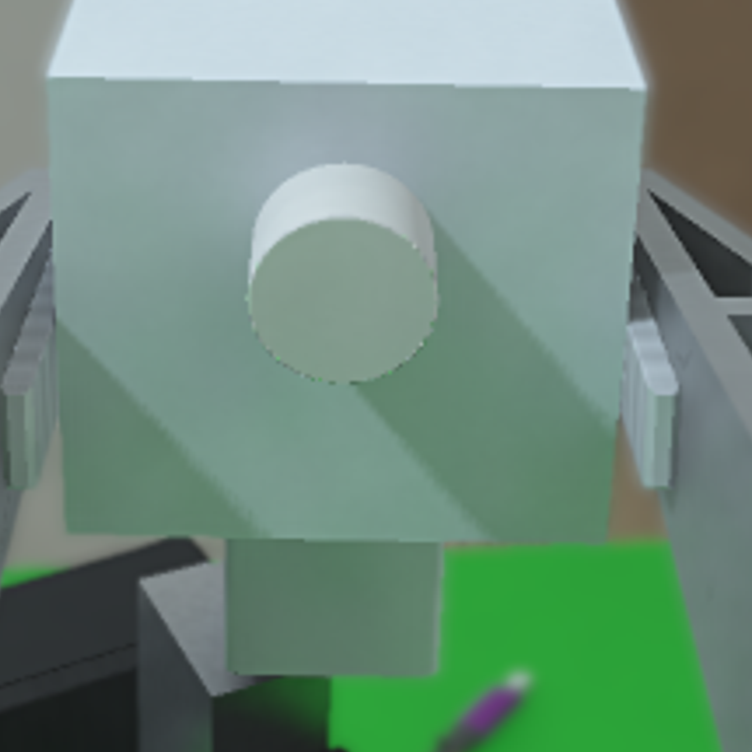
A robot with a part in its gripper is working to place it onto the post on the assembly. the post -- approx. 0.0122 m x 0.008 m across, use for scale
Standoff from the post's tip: 2.1 mm
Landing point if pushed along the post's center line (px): [330, 617]
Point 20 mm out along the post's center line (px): [241, 338]
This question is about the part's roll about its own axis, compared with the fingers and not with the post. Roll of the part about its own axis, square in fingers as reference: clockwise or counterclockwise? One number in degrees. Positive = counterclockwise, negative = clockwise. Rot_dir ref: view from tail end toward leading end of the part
-0.1
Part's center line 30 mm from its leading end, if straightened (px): [353, 148]
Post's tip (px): [233, 620]
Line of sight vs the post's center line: 52.8°
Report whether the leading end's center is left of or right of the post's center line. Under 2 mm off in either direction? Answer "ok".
Right
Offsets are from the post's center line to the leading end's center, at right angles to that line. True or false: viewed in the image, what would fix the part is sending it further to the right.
False
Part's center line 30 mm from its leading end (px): [342, 151]
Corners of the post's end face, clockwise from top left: [138, 580], [252, 551], [333, 662], [212, 696]
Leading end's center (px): [332, 590]
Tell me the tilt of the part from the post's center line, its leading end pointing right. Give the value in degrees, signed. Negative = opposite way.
1.2
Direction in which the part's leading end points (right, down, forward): [-0.02, 0.92, 0.39]
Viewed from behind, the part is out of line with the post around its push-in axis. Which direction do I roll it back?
Counterclockwise
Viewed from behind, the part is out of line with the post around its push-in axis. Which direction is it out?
Clockwise
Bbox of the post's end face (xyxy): [138, 551, 333, 696]
